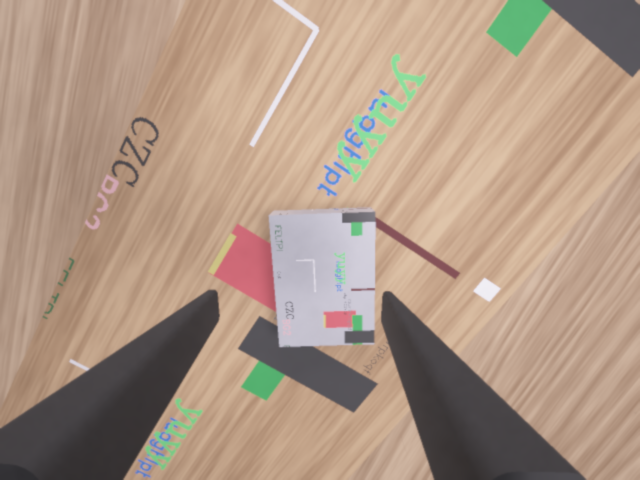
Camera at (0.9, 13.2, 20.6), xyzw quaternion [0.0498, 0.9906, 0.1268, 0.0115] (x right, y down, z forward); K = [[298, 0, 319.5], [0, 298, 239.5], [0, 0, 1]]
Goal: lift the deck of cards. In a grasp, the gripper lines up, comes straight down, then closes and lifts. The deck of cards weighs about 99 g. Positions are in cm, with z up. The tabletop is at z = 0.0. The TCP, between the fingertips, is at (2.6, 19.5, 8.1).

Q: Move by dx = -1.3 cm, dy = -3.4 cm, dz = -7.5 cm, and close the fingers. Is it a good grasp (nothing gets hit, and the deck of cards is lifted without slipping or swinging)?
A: Yes

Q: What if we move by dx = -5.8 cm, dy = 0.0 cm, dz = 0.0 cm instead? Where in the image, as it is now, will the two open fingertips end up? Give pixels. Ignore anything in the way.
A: (343, 293) and (508, 295)

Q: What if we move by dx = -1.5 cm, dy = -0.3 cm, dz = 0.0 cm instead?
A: (250, 296) and (415, 298)
